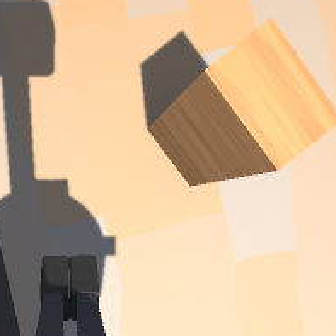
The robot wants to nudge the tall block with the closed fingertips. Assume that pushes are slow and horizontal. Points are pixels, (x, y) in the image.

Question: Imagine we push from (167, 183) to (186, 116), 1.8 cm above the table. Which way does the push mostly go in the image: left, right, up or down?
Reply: up

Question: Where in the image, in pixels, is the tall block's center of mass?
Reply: (219, 125)

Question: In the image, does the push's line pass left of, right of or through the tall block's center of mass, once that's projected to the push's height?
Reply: Left of it

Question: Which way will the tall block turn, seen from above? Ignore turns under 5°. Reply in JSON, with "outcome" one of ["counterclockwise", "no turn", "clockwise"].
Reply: {"outcome": "clockwise"}
